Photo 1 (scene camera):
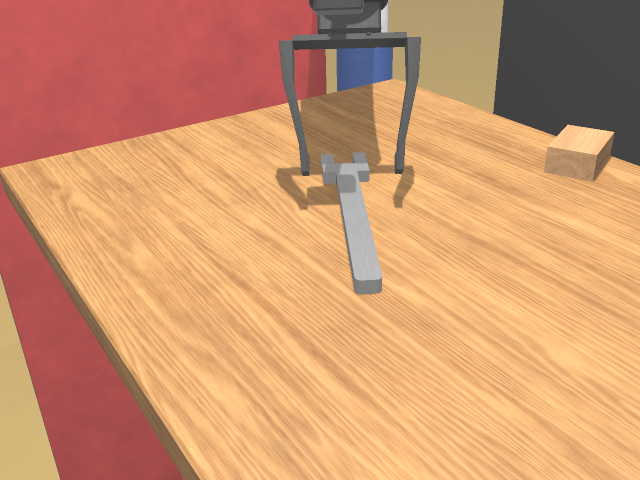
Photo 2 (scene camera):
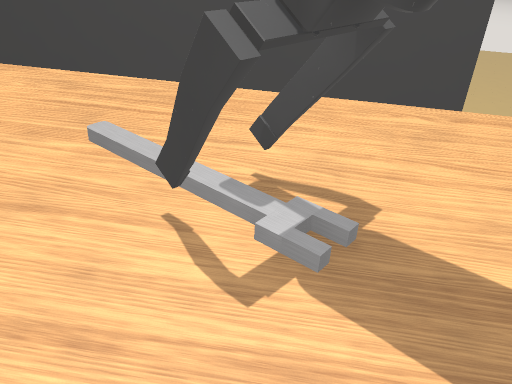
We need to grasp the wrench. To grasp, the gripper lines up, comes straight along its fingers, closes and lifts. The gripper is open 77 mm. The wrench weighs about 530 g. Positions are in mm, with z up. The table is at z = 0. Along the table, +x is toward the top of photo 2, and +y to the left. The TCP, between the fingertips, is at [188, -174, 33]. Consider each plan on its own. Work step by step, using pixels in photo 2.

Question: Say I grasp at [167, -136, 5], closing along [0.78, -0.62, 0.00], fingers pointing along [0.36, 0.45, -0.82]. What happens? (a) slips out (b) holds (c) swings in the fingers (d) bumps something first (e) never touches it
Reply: Open fingertips: [108, 229] and [198, 184]
Their height above the table: 5 mm
Way in: a finger hits the wrench at [222, 180].
Answer: d

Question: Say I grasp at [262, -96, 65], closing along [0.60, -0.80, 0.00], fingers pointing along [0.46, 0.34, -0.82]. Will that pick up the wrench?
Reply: Open fingertips: [73, 77] and [169, 64]
Their height above the table: 65 mm
Way in: clear.
Between the pads: nothing. They close 58 mm short of it.
Answer: No

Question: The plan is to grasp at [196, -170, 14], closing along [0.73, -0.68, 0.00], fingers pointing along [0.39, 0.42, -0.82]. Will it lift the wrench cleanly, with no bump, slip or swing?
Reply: Open fingertips: [169, 192] and [249, 158]
Their height above the table: 14 mm
Way in: clear.
The fingers overlap it by 5 mm from their tips.
Width at the pads: 20 mm
Once gripped, the pads press on it about 5° from head-on.
Weight: about 530 g
Center of mass: [205, 182]
The pads can hold that.
Answer: Yes
